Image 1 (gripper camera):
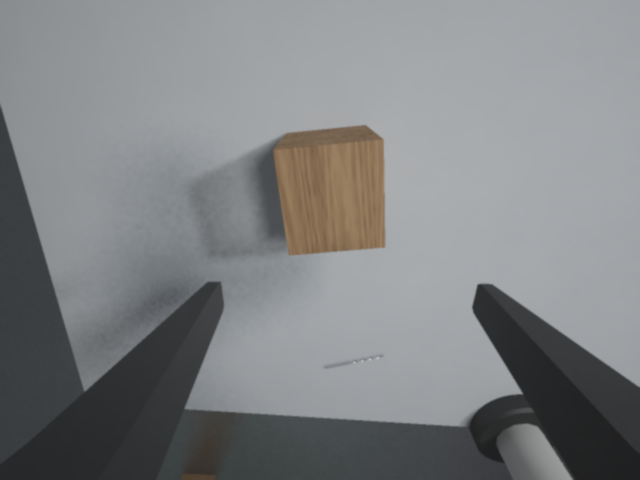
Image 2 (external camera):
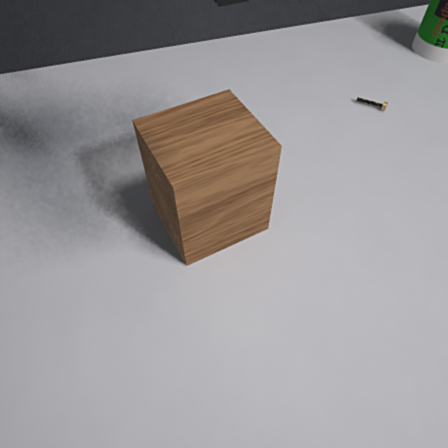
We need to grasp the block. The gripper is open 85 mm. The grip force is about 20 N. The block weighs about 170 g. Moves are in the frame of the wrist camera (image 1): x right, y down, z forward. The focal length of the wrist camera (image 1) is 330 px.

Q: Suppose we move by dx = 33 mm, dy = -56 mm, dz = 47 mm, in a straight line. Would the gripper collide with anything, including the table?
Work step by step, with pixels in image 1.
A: Path of the gripper's tip: (348, 294) to (408, 162)
Height above the table: 162 mm to 95 mm
Nothing is in the way.
Answer: No

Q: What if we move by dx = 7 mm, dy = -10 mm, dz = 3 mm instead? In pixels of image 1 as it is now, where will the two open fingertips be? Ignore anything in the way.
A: (243, 264) and (489, 266)

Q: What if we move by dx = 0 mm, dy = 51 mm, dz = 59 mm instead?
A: (256, 373) and (421, 374)

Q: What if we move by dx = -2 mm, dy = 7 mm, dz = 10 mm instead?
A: (226, 308) and (457, 310)
